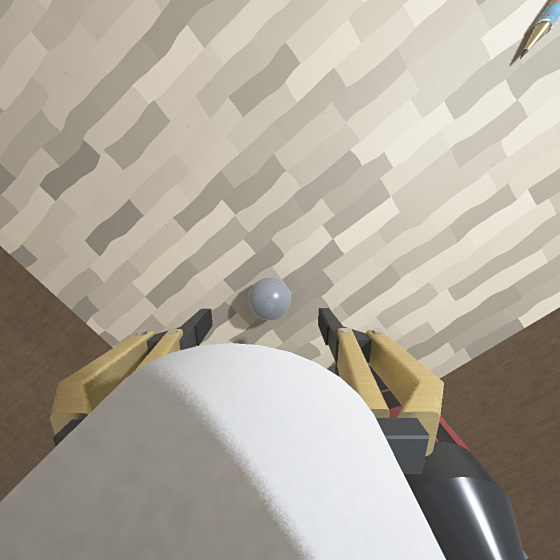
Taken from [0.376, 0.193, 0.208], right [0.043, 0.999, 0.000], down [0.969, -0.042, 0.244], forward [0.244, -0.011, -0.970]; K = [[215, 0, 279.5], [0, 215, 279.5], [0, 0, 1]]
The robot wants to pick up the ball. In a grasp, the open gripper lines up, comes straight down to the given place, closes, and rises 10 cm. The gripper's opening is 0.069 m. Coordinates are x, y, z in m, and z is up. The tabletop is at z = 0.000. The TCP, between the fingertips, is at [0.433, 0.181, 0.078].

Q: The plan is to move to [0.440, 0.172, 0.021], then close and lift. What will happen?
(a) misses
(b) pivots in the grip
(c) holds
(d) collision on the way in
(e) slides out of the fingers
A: c

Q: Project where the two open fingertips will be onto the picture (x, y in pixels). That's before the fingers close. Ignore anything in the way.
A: [222, 298] and [297, 298]

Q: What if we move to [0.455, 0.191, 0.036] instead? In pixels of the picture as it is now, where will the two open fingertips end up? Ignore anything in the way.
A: [241, 319] and [321, 318]
